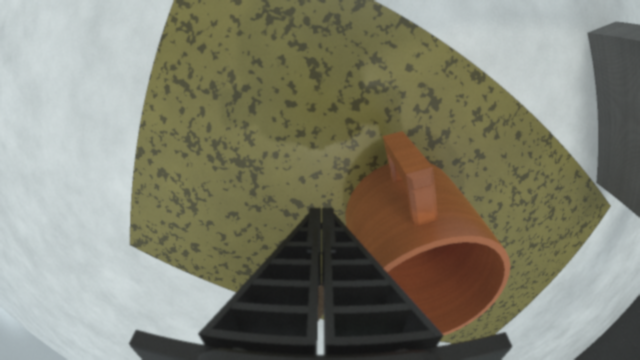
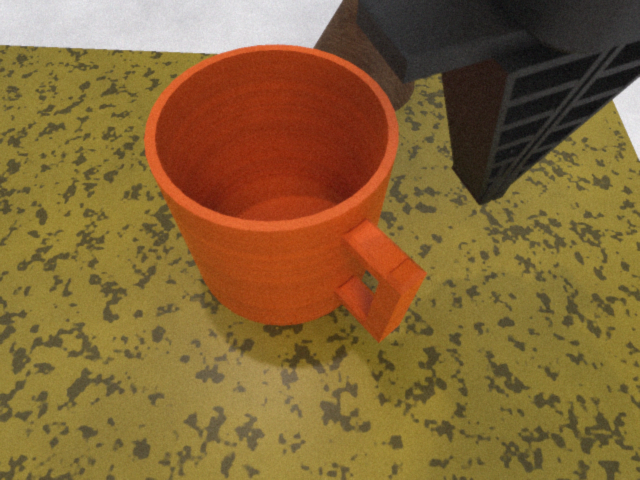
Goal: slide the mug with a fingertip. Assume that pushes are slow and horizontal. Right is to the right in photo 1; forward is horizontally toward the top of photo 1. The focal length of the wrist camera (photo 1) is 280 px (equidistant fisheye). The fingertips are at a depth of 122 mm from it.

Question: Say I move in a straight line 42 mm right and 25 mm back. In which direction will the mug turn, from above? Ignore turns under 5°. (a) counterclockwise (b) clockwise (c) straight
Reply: c

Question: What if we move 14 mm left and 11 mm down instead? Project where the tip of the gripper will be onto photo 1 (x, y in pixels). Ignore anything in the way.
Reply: (292, 211)

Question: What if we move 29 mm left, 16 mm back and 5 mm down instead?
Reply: (263, 244)

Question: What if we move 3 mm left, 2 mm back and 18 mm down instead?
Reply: (314, 206)

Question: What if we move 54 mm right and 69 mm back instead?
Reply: (409, 312)
